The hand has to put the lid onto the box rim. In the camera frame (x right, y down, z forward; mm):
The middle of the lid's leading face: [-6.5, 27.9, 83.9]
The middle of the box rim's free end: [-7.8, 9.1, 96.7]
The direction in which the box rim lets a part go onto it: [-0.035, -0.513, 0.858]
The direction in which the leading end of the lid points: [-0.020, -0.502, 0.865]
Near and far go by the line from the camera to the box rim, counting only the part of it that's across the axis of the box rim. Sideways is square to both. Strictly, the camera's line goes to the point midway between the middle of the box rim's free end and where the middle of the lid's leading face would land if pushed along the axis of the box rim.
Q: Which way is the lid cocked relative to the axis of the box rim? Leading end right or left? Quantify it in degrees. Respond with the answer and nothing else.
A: Right, 1°
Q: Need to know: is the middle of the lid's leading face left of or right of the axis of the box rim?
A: Right
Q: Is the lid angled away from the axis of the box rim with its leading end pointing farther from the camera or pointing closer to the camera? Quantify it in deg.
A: Farther, 1°
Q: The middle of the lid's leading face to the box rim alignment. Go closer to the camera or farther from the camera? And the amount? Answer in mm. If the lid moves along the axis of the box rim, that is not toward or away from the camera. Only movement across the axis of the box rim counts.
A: Closer, 9.5 mm
